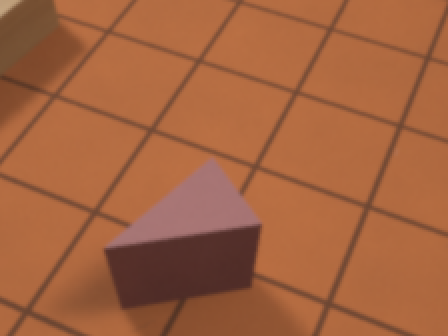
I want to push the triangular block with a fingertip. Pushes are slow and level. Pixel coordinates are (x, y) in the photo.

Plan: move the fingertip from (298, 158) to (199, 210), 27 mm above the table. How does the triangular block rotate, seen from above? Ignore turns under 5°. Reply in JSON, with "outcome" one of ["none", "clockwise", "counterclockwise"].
{"outcome": "counterclockwise"}
